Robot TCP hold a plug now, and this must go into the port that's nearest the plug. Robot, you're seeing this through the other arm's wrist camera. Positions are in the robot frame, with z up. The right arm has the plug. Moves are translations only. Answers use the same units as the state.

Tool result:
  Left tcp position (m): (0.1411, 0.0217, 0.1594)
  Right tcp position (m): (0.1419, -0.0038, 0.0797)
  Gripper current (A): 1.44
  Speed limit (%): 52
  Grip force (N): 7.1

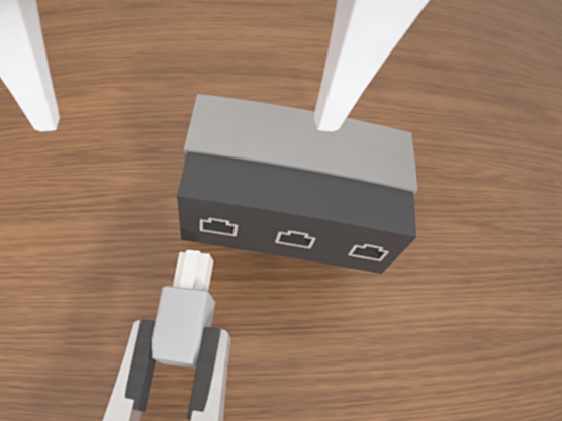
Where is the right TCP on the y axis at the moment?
-0.0038
